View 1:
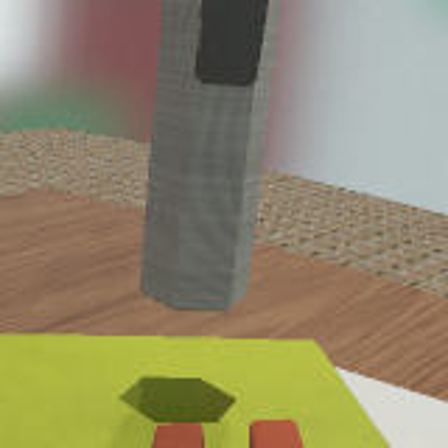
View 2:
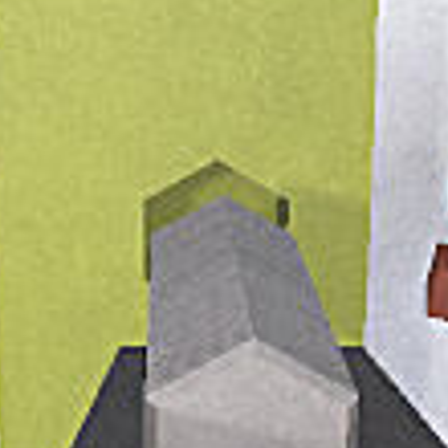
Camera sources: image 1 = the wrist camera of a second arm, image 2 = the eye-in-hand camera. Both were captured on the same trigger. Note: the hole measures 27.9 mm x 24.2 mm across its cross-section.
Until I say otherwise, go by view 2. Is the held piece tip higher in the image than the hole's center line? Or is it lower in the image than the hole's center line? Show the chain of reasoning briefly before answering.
Tip at (221, 271), hole at (216, 240)
Gap along the axis ≈ 24.7 mm
Pushed straight in, it lands at (215, 232)
Its miss has a component of 8.3 px toward the top of the picture
Scale that way ≈ 5.75 px/mm
Offset = 8.3 / 5.75 = 1.4 mm
Answer: higher
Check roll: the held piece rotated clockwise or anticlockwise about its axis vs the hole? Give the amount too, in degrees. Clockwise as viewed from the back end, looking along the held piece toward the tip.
0 degrees
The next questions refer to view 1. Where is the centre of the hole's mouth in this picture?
(178, 398)
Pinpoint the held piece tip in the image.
(193, 296)
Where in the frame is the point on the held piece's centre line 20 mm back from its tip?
(202, 208)
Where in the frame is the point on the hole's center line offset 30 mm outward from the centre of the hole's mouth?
(189, 274)
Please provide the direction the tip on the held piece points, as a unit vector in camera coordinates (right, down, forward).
[-0.10, 0.88, 0.47]
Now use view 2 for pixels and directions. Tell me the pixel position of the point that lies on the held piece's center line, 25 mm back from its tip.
(230, 324)
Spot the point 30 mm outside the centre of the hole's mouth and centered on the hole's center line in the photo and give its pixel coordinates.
(224, 291)
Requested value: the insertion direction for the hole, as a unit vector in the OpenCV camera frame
[0.00, -0.34, 0.94]
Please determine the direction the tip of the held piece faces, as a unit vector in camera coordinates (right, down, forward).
[0.00, -0.34, 0.94]
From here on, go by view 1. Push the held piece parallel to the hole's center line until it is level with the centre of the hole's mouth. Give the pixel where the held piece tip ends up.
(184, 398)
